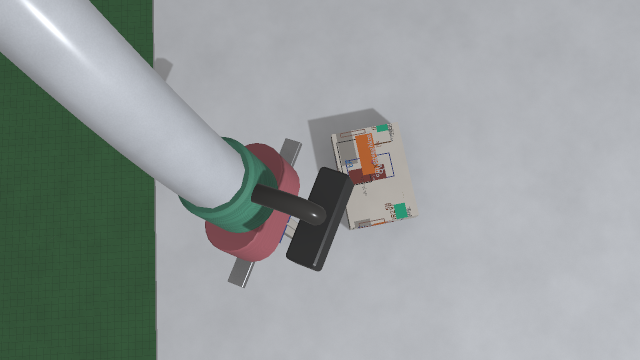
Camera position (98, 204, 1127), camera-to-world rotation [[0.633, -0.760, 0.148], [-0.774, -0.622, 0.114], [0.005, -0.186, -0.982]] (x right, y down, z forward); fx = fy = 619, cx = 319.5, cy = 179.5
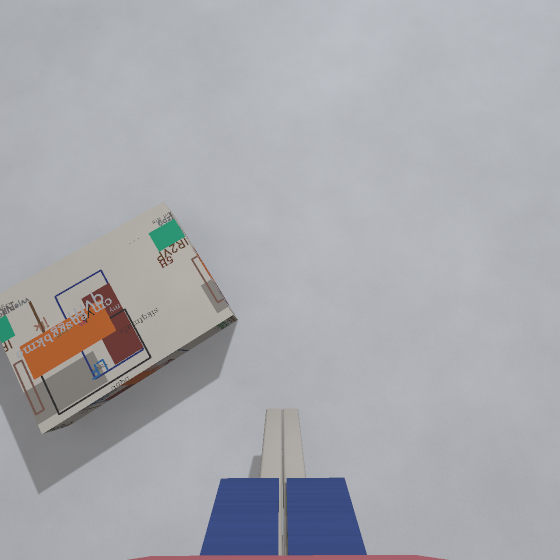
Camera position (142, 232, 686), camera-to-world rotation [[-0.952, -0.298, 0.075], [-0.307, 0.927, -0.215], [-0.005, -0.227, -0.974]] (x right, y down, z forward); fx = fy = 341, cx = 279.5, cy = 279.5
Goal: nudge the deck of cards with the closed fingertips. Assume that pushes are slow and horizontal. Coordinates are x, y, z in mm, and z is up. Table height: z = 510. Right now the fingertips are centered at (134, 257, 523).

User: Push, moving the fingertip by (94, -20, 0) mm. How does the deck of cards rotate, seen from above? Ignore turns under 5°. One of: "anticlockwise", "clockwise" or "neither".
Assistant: neither

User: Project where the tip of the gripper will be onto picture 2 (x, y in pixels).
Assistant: (109, 313)

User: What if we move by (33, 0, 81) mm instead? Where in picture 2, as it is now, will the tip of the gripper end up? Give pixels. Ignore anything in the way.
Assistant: (143, 432)

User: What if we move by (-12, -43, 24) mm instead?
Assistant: (342, 331)
